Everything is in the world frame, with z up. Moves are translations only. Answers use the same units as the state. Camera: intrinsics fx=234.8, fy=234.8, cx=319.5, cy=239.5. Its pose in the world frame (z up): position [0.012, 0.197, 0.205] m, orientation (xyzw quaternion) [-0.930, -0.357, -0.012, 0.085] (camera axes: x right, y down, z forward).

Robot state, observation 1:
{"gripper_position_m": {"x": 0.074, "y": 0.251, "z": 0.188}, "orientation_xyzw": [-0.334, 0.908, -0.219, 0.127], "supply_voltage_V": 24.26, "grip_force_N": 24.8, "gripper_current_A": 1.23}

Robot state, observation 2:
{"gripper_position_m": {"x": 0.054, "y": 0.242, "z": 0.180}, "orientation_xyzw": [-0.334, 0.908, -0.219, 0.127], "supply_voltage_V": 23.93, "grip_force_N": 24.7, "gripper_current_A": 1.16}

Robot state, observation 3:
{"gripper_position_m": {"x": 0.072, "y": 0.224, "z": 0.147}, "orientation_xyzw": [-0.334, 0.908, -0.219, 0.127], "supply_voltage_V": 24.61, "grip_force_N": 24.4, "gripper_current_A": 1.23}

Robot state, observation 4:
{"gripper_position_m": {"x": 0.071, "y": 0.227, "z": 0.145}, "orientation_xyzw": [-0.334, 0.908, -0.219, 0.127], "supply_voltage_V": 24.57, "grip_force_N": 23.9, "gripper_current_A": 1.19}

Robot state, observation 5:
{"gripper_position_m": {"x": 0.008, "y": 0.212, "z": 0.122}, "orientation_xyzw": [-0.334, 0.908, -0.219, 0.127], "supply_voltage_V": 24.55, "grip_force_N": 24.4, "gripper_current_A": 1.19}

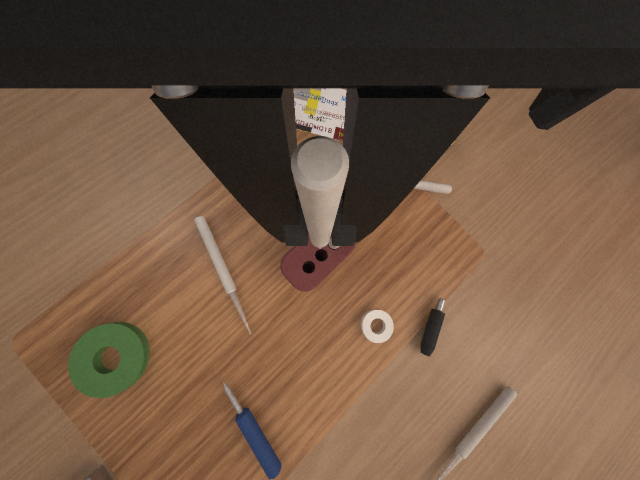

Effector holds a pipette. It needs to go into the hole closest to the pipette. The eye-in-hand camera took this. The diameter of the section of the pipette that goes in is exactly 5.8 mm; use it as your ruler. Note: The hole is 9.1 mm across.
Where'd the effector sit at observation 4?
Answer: {"x": 0.071, "y": 0.227, "z": 0.145}
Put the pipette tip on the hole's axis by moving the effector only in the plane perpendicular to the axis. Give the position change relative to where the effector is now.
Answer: {"x": 0.004, "y": 0.001, "z": 0.000}
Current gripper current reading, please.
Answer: 1.19 A
